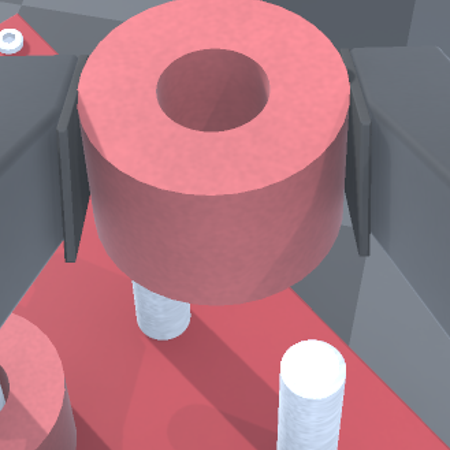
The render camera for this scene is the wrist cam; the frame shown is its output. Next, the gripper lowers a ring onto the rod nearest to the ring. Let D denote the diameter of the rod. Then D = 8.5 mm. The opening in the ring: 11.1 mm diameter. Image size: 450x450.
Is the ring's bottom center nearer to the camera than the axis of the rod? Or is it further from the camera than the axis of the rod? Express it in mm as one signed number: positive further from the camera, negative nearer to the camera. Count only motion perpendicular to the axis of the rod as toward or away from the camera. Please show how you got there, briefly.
Bottom at (218, 204), rod at (313, 365)
Gap along the axis ≈ 38.4 mm
Pushed straight on, it lands at (223, 371)
Its miss has a component of 8.5 px nearer to the camera
Scale that way ≈ 7.0 px/mm
Offset = 8.5 / 7.0 = 1.2 mm
=> -1.2

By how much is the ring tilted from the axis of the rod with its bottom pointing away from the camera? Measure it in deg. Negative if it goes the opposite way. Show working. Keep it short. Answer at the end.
If it were straight, the ring would be seen about 34° from end-on
It's seen about 39° from end-on
Its tail end leans 39 - 34 = 5° further from the camera, so its bottom points nearer to the camera
=> -5

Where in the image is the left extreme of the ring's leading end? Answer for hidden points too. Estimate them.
(95, 202)

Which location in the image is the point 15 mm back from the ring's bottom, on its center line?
(213, 109)

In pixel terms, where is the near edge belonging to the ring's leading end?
(212, 307)

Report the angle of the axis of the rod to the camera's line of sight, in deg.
28°

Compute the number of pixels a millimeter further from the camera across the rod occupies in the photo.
7.0

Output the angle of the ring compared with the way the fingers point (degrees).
61°

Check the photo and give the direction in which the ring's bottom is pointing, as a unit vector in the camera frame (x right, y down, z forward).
[0.04, 0.65, 0.76]

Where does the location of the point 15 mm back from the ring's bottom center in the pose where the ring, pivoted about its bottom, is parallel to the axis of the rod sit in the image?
(215, 119)
